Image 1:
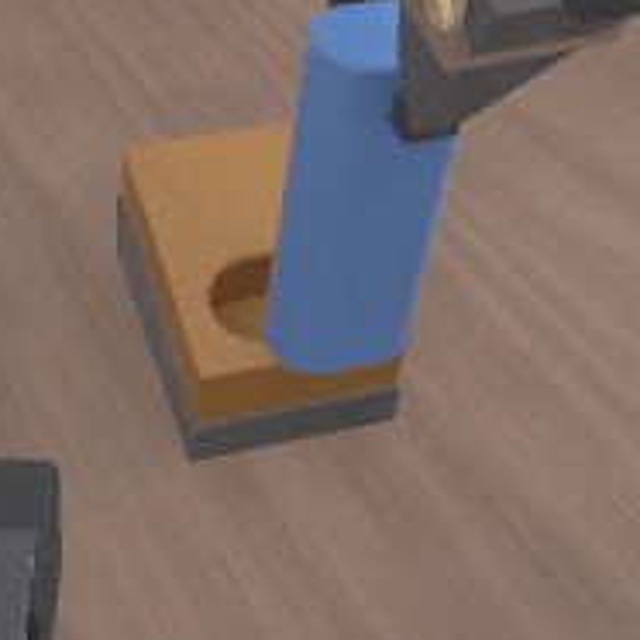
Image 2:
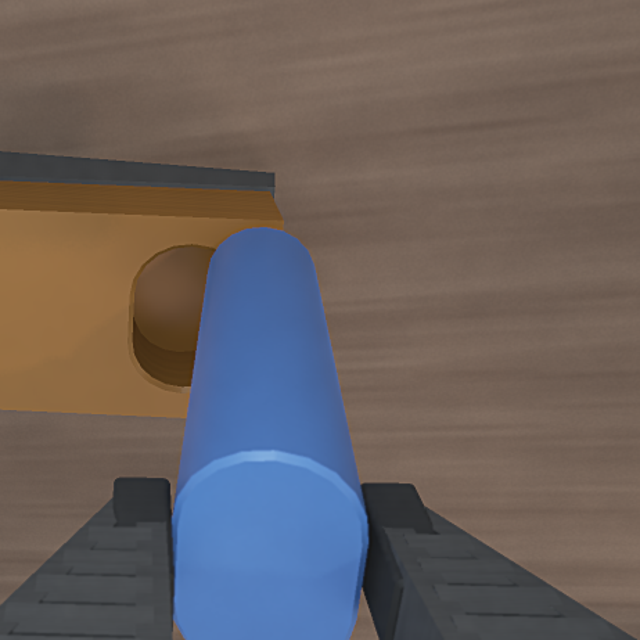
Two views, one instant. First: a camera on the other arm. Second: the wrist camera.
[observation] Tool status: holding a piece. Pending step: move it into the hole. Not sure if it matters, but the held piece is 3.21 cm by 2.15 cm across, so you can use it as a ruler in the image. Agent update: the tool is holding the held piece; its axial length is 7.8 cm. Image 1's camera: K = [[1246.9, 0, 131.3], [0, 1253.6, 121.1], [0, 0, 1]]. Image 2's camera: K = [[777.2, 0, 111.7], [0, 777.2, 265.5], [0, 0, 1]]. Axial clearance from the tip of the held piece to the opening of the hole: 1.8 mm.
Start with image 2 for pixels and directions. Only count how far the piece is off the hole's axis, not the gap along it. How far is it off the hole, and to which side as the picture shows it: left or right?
15 mm to the right
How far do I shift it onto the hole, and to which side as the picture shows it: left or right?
15 mm to the left
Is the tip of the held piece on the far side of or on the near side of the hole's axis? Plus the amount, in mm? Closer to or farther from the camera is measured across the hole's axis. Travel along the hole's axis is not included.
3 mm to the near side
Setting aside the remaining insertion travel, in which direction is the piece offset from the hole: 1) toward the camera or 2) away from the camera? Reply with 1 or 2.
1
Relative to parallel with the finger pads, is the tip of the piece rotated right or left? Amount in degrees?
7° right
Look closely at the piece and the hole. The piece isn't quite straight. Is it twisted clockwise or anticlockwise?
anticlockwise
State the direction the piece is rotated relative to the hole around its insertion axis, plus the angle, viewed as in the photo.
counterclockwise, 2°
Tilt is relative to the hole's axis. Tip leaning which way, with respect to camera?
Away from the camera.
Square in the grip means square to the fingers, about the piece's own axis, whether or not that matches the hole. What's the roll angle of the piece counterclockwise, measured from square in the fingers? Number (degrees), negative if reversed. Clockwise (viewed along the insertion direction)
0
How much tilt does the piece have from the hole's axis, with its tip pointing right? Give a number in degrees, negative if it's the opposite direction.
7
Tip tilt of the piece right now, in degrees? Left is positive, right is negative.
-7°
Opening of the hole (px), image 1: (282, 292)
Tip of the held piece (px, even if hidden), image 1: (333, 333)
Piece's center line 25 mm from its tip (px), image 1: (350, 249)
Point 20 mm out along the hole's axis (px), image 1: (293, 235)
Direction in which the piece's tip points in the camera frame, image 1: [-0.04, 0.79, 0.61]
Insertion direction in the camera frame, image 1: [-0.04, 0.70, 0.71]
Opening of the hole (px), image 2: (187, 321)
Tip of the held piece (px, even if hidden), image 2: (259, 300)
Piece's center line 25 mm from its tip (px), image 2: (260, 356)
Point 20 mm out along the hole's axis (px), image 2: (192, 371)
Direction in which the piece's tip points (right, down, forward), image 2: [0.17, -0.35, 0.92]
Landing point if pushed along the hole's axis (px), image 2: (257, 296)
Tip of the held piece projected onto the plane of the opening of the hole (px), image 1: (332, 338)
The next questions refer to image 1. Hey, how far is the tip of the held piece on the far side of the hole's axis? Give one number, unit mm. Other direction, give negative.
-9
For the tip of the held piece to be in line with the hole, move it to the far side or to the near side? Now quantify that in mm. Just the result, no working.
9 mm to the far side
